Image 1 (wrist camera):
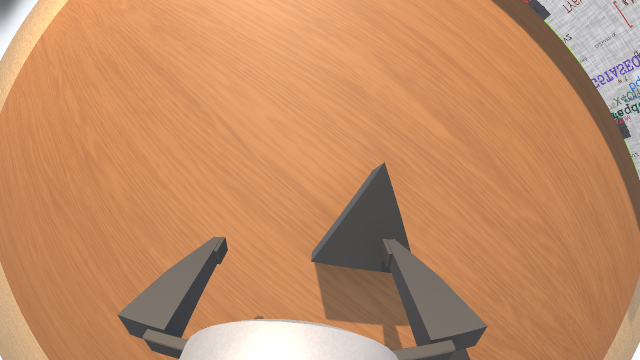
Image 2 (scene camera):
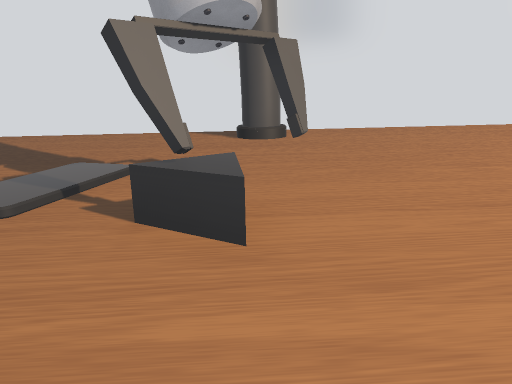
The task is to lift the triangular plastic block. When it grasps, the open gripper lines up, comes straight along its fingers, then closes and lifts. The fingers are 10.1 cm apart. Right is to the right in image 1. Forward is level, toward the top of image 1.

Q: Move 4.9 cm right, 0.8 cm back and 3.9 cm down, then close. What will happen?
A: It's held firmly, and lifts cleanly.
